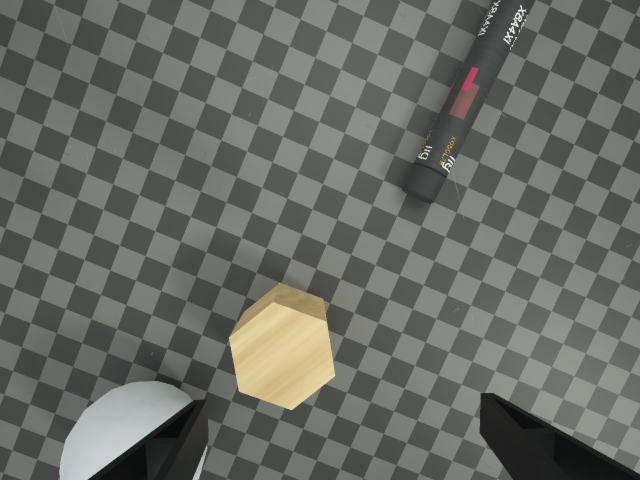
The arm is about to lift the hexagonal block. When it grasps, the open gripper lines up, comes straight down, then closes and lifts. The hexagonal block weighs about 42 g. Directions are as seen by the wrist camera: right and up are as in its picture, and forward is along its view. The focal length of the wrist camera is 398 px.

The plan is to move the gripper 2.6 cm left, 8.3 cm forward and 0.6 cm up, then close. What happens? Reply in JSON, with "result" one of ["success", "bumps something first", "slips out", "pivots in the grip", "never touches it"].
{"result": "success"}

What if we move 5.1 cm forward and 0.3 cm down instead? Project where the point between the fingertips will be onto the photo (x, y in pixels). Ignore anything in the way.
(337, 371)

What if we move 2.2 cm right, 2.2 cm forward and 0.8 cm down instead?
(402, 410)

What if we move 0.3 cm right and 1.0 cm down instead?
(354, 450)

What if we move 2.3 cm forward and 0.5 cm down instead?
(341, 403)

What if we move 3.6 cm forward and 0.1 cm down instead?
(339, 377)

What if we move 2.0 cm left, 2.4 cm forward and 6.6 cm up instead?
(286, 205)

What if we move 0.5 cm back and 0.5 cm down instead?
(346, 441)

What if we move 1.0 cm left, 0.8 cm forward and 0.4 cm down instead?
(312, 415)
